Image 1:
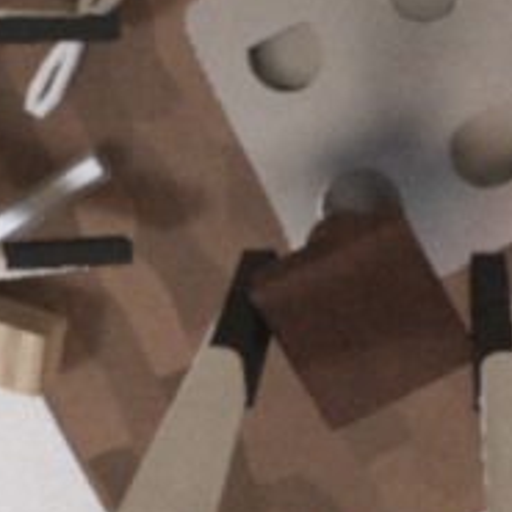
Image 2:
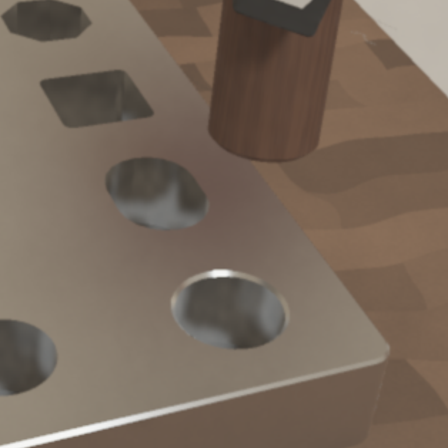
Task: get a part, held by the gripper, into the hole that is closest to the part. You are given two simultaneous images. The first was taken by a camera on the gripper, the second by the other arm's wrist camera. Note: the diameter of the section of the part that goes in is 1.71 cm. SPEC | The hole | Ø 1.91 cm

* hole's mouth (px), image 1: (362, 209)
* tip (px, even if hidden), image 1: (347, 250)
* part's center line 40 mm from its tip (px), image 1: (362, 310)
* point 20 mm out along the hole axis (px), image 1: (357, 228)
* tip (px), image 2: (262, 140)
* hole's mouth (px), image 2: (230, 308)
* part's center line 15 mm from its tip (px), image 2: (275, 49)
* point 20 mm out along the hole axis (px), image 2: (243, 215)
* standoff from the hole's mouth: 35.5 mm
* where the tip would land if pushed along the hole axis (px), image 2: (236, 313)
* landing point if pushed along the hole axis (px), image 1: (357, 214)
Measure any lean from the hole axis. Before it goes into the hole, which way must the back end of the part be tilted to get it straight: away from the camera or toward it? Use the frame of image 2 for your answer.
The back end must be tilted 7° toward the camera.
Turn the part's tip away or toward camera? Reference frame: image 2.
away
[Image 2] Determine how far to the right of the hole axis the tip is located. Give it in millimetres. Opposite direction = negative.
1.2
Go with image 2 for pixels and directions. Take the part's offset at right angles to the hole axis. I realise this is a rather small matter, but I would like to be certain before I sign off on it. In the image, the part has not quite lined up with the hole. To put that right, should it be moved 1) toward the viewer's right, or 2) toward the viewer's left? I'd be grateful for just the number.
2
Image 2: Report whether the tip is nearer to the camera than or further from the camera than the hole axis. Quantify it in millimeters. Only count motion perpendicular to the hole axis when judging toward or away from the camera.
nearer, 1.0 mm
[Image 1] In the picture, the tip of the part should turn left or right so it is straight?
right
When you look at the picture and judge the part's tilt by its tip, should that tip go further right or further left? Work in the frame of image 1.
The tip should go further right.
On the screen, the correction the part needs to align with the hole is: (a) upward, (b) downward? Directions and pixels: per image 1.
(a) upward
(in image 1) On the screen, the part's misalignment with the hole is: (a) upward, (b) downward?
(b) downward
